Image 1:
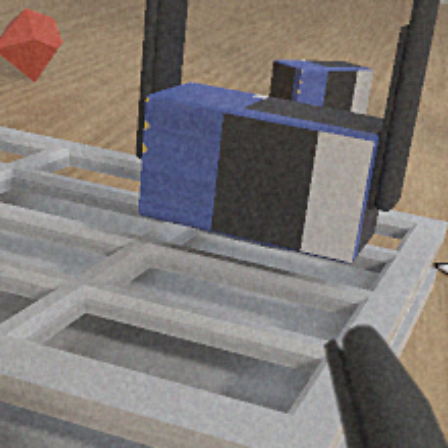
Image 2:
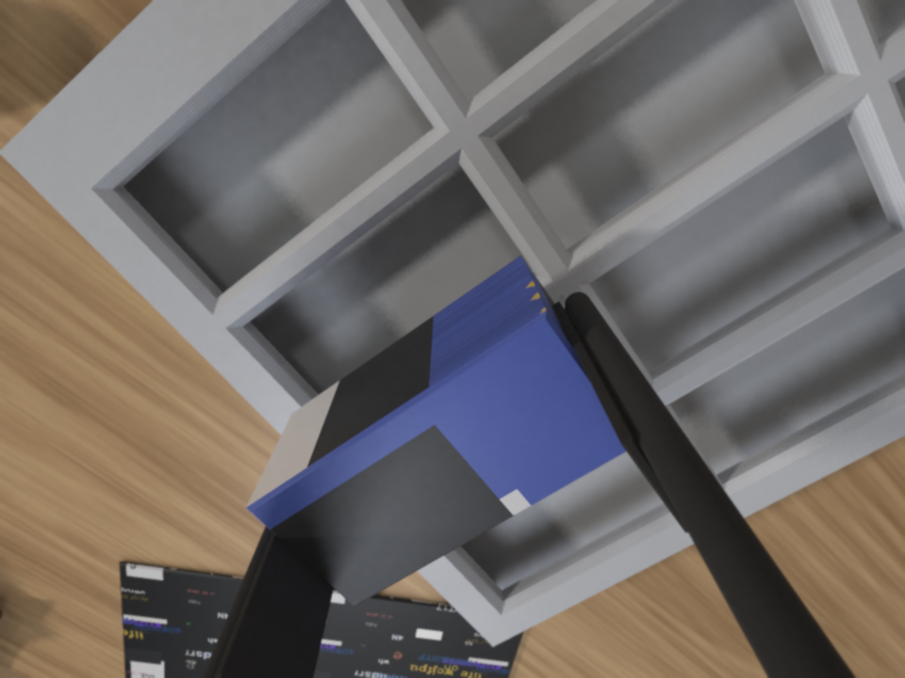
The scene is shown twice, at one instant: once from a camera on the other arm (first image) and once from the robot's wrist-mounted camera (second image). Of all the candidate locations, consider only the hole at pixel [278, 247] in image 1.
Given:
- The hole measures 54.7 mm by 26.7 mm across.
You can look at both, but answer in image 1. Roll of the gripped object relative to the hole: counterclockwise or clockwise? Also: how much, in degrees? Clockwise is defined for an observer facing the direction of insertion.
0 degrees
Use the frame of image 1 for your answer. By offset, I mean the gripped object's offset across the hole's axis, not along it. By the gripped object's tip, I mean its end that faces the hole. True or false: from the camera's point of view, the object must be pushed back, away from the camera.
True
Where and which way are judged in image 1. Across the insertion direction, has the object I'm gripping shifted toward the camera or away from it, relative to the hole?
It has shifted toward the camera.
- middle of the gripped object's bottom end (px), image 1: x=258, y=226
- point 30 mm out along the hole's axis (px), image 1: x=294, y=135
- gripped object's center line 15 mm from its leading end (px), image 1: x=266, y=166
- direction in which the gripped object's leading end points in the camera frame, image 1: [-0.12, 0.89, 0.43]
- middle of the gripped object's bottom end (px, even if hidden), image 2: x=440, y=385
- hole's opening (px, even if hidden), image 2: x=485, y=424
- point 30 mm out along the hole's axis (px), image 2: x=495, y=517
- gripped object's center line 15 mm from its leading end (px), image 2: x=439, y=428
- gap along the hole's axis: 10.4 mm
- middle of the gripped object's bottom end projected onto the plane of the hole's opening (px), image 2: x=441, y=362
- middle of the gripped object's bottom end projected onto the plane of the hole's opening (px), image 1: x=253, y=265
